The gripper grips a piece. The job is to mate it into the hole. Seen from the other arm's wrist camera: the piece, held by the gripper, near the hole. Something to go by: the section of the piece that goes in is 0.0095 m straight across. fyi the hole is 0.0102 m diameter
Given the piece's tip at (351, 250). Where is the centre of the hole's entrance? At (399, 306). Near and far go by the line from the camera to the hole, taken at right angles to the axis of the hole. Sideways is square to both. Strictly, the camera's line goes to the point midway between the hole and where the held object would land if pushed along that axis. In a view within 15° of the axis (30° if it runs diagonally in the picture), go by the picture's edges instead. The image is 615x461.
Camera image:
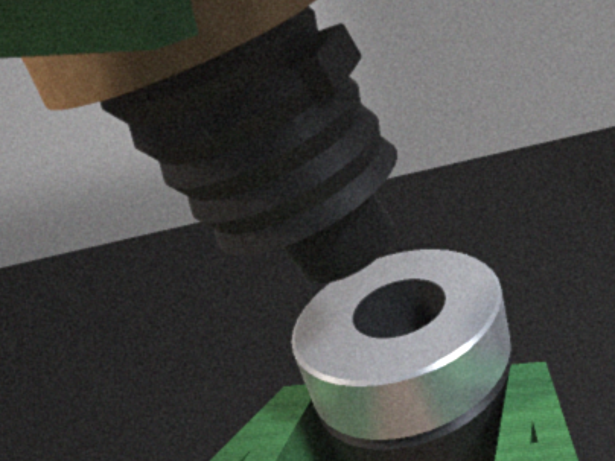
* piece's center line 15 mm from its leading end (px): (263, 125)
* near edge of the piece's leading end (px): (356, 272)
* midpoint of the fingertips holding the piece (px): (193, 10)
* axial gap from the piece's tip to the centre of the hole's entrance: 13 mm
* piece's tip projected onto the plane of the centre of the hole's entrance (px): (381, 345)
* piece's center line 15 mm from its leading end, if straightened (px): (309, 113)

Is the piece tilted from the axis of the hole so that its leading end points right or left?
right

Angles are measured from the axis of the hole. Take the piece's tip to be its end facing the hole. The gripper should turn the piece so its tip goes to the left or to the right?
So the tip goes to the left.

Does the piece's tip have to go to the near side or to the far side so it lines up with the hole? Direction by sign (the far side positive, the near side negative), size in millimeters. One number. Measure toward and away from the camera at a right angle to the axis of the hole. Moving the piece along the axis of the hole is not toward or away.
6

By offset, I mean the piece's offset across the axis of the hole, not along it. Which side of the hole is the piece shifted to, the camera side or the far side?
The camera side, 6 mm.
